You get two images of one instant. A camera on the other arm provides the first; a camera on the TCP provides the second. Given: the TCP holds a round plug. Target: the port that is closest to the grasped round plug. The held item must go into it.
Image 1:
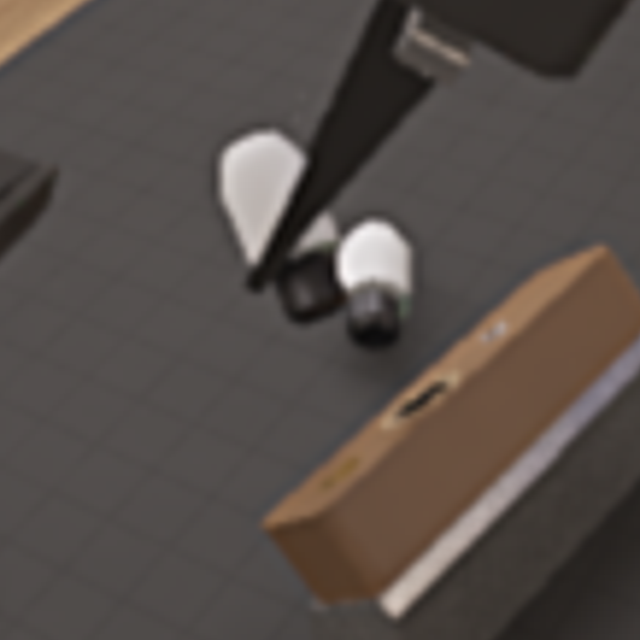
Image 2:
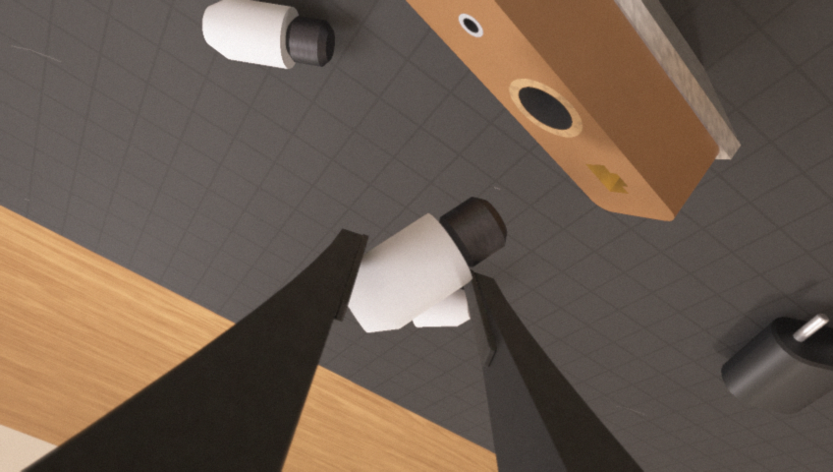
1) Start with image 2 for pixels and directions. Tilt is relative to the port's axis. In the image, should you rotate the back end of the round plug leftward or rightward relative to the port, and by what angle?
Rightward, 20°
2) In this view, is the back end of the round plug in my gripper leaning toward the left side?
Yes
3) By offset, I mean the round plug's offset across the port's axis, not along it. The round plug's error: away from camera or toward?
Away from the camera.
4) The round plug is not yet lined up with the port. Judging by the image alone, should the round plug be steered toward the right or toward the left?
Toward the left
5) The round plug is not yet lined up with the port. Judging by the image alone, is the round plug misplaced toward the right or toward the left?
Toward the right
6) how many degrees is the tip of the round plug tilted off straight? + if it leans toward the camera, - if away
-2°
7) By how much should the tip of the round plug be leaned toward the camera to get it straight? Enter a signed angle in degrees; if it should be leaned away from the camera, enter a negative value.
2°
